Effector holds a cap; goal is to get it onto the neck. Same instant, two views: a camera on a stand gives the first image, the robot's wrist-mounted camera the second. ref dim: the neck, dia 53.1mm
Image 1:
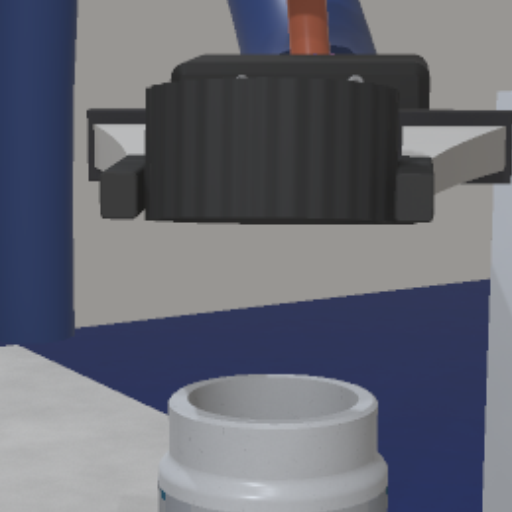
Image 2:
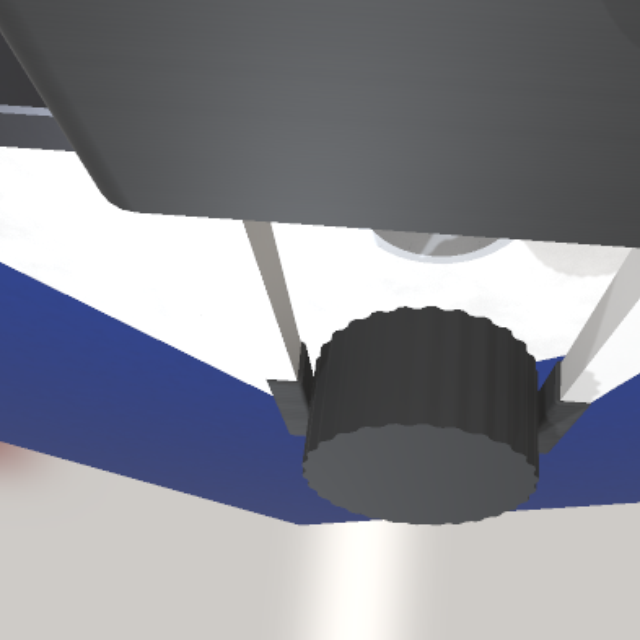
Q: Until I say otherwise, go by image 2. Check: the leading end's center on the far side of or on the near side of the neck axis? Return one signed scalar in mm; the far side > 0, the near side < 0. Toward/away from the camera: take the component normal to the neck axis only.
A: +9.4

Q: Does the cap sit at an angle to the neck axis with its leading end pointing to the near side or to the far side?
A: far side

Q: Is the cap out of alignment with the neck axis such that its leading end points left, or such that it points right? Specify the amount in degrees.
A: 0 degrees

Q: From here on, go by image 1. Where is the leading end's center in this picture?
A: [270, 221]

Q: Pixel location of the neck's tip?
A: [272, 397]

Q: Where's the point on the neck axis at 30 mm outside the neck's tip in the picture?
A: [273, 281]

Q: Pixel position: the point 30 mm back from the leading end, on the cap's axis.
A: [271, 96]

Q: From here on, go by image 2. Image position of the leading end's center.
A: [425, 381]

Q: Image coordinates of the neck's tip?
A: [439, 208]

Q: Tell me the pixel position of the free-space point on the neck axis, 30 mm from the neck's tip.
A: [432, 308]

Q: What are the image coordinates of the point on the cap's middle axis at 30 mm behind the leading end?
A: [418, 479]

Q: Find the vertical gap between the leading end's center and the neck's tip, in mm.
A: 46.4 mm

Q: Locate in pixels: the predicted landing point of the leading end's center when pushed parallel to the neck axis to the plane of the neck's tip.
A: [435, 230]

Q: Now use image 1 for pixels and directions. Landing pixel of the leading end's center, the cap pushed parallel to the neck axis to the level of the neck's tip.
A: [269, 406]

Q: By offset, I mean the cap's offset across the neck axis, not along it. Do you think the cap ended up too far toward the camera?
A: Yes

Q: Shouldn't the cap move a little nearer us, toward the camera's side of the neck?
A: No
